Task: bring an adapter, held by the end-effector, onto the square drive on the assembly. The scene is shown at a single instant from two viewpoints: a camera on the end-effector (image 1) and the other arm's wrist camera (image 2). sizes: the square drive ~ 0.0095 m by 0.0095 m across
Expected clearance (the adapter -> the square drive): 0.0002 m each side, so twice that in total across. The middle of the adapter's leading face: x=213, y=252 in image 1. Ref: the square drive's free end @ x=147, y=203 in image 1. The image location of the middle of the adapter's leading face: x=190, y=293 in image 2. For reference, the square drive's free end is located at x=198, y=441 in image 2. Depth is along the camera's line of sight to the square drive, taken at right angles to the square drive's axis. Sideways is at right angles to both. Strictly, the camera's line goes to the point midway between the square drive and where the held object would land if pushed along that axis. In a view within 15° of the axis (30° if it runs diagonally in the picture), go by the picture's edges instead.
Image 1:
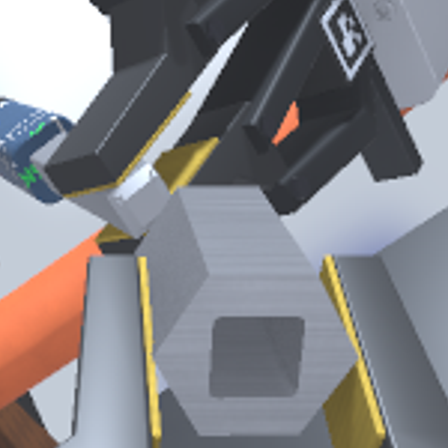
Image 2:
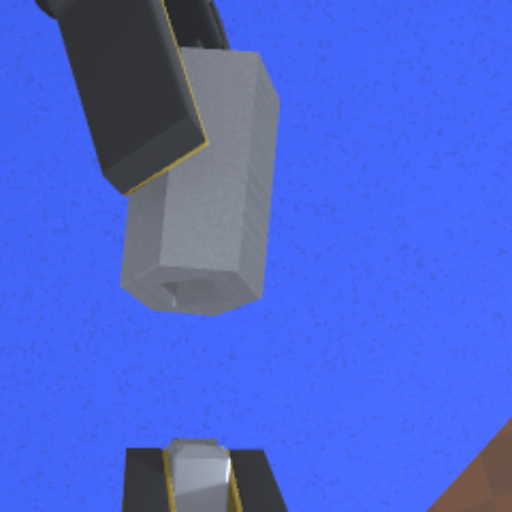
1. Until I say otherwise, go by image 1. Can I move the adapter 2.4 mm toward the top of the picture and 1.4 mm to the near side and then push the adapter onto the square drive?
No. Tilt the adapter's back end 14 degrees toward the top of the picture and 14 degrees to the far side, pivoting on its leading end. Turn it 34 degrees counterclockwise, as seen from its back end. Then make that move, and slide it straight on.
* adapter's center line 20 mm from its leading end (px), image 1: x=236, y=310
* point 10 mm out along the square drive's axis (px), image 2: x=201, y=381
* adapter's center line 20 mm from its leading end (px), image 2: x=202, y=171
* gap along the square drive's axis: 23.7 mm
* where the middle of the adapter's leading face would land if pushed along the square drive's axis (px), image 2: x=182, y=439
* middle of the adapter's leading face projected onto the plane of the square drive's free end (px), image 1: x=147, y=219
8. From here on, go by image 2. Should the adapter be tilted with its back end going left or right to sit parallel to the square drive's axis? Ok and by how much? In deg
2 degrees left
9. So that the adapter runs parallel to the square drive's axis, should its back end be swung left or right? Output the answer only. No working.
left
